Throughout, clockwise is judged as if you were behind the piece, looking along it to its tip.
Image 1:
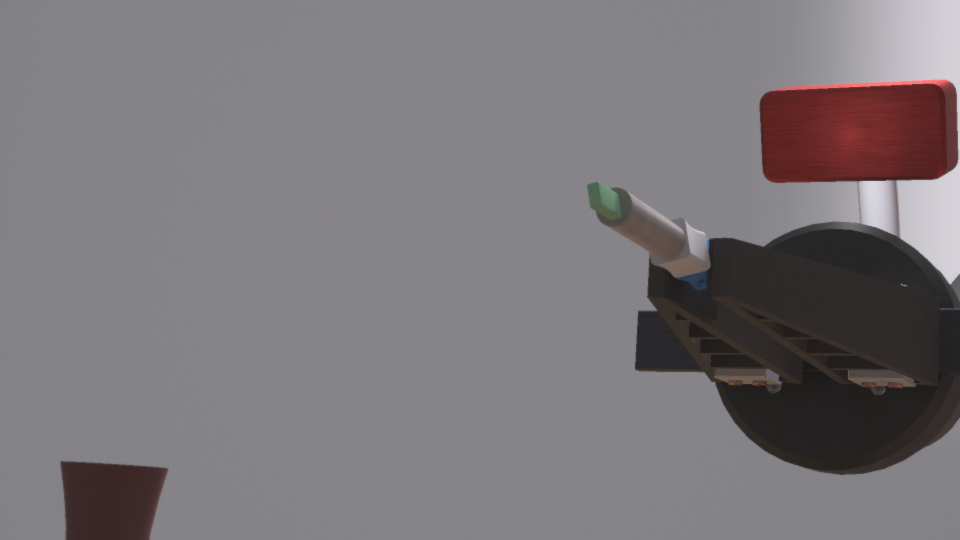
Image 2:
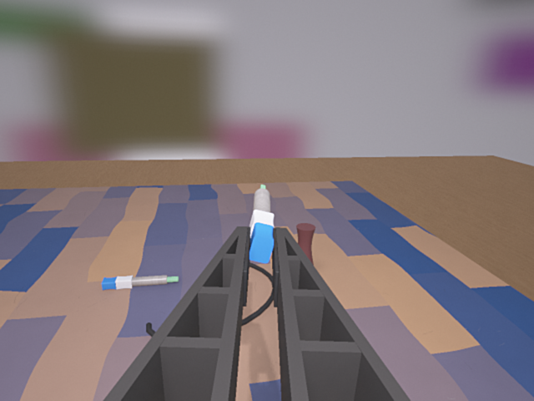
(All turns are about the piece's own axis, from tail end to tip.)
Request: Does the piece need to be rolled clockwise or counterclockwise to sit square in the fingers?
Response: Counterclockwise
